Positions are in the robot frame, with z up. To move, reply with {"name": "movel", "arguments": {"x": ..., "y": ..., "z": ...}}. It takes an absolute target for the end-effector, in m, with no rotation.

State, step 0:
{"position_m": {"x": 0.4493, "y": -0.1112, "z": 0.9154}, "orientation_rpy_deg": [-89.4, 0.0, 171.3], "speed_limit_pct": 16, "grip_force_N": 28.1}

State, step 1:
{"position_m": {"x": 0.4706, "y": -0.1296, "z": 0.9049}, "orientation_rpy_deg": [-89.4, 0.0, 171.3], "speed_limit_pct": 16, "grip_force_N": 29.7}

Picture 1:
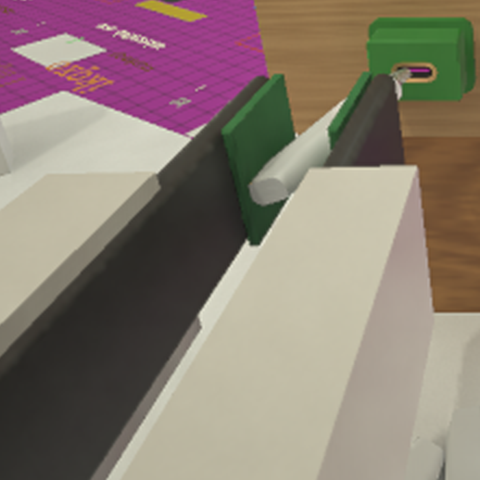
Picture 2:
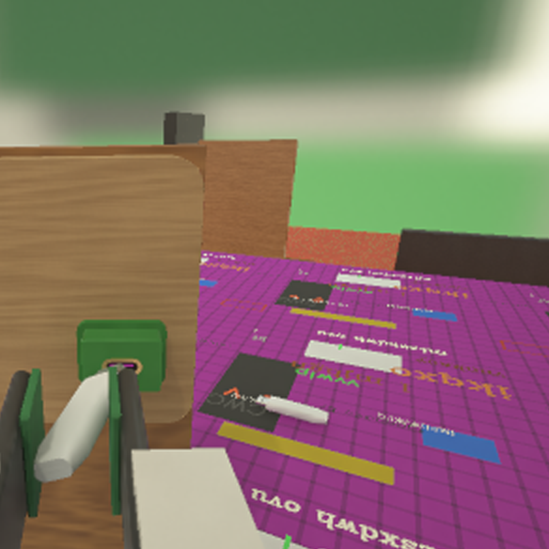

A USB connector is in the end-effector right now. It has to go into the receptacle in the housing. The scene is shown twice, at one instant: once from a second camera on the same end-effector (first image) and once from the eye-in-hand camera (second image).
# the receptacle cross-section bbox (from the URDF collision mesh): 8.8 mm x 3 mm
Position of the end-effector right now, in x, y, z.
{"x": 0.4706, "y": -0.1296, "z": 0.9049}

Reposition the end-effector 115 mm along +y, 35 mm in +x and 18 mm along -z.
{"name": "movel", "arguments": {"x": 0.5056, "y": -0.0146, "z": 0.8869}}

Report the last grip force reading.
29.7 N
